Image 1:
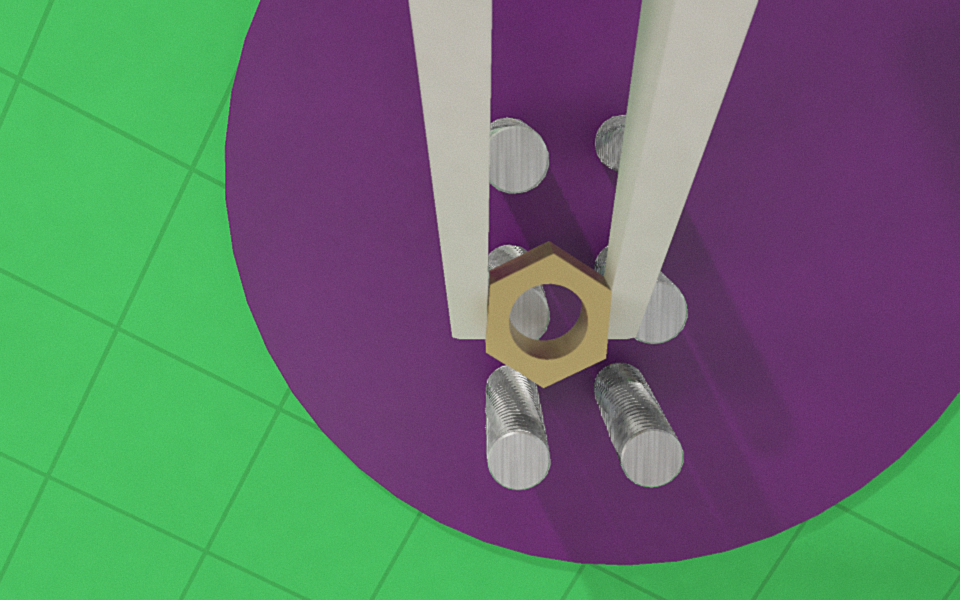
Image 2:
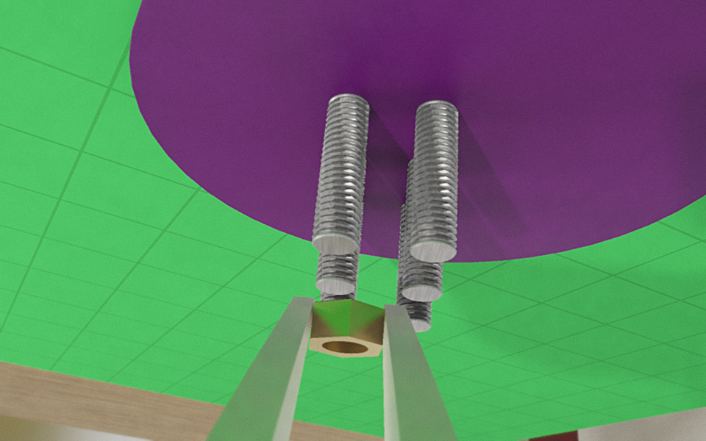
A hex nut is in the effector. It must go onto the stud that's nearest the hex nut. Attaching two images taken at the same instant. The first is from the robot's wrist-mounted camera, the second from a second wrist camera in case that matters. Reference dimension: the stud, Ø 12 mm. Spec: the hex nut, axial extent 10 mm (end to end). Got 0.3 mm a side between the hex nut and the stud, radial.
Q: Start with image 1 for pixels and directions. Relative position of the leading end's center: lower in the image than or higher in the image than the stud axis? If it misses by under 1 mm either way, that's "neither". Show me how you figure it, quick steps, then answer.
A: Leading end at [544, 304], stud at [517, 316]
Gap along the axis ≈ 8.2 mm
Pushed straight on, it lands at [541, 294]
Its miss has a component of 21.5 px toward the top of the picture
Scale that way ≈ 5.48 px/mm
Offset = 21.5 / 5.48 = 3.9 mm
Answer: higher
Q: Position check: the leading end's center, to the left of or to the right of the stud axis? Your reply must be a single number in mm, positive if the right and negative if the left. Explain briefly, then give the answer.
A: Leading end at [544, 304], stud at [517, 316]
Gap along the axis ≈ 8.2 mm
Pushed straight on, it lands at [541, 294]
Its miss has a component of 23.7 px to the right
Scale that way ≈ 5.63 px/mm
Offset = 23.7 / 5.63 = 4.2 mm
Answer: +4.2
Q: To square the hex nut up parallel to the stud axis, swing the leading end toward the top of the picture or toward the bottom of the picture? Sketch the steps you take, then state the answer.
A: Leading end at [544, 304]
10 mm back along its center line: [548, 321]
If it were straight, that would be at [548, 319]
The difference has a component of 2.8 px toward the bottom of the picture
At about 6.12 px/mm, that's 2.8 / 6.12 = 0.5 mm
Its tail end leans asin(0.5 / 10) = 3° that way, so its leading end points toward the top of the picture
Answer: down
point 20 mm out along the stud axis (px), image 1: [522, 345]
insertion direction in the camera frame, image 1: [0.00, -0.22, 0.98]
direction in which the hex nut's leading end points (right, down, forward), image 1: [0.00, -0.26, 0.97]
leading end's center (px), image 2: [348, 311]
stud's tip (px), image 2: [335, 287]
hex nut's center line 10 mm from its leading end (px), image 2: [345, 346]
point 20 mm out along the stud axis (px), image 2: [328, 355]
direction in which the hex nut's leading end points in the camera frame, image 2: [0.08, -0.90, 0.43]
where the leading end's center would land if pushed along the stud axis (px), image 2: [350, 283]
